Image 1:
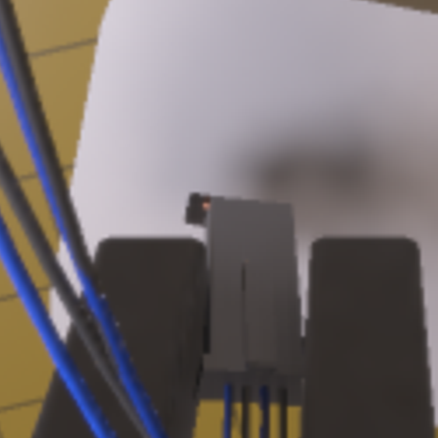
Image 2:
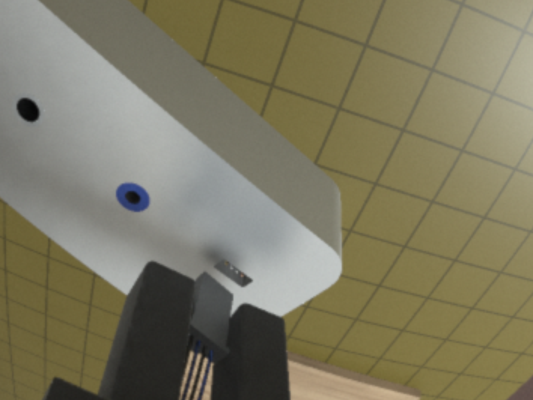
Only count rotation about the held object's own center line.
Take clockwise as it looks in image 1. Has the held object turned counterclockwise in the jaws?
no
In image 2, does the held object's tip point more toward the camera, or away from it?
away
